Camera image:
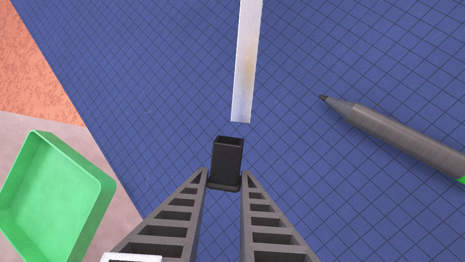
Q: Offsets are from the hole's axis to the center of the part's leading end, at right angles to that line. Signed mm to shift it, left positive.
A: 5 mm
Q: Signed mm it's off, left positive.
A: -5 mm
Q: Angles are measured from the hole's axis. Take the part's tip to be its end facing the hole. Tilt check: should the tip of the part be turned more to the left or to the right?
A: left
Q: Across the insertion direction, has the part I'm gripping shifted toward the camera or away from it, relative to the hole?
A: It has shifted away from the camera.
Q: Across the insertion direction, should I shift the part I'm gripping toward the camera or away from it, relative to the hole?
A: I should shift it toward the camera.
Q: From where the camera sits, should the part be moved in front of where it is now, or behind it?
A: in front
